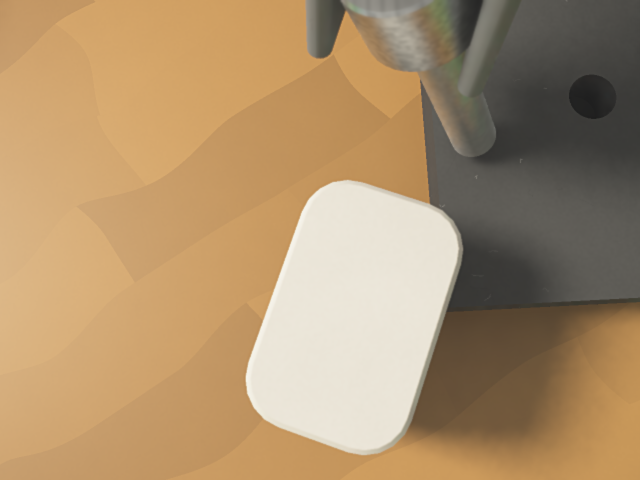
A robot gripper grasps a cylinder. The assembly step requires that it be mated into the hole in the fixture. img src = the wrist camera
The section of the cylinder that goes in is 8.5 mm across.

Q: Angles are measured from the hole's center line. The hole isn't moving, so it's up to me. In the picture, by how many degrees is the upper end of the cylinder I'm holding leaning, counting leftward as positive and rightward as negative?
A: 20°

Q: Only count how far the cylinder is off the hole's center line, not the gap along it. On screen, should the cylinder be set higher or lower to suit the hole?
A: higher

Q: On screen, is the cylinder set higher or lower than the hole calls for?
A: lower

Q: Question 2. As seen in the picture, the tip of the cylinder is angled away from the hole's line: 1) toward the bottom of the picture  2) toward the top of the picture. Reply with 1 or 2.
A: 1

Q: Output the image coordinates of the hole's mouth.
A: (592, 96)

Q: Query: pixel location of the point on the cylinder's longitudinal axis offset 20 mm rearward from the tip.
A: (451, 83)

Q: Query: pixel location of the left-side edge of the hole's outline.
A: (569, 96)

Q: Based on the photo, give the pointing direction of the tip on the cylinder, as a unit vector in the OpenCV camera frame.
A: [0.38, 0.31, 0.87]

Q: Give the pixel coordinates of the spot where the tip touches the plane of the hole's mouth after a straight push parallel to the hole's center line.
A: (469, 143)

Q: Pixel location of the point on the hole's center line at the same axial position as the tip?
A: (599, 88)

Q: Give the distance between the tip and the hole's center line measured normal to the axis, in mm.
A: 26.1
